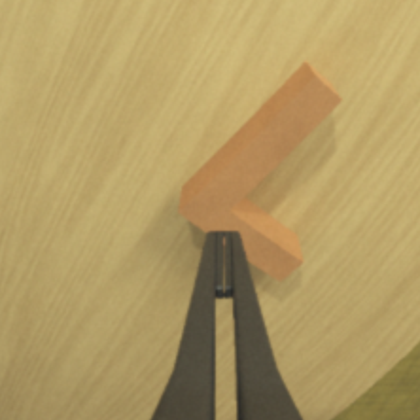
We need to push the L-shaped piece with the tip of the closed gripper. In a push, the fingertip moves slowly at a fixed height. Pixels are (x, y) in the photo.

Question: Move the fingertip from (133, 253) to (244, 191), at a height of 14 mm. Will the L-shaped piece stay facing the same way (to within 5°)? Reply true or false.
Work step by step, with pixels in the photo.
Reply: In the photo, it goes mostly right.
The center of mass is at (255, 181). Projected to the push's height, it's at (256, 185).
The push's line passes through the center of mass.
Pushing right, through the center of mass, slides it with almost no turn.
Answer: true
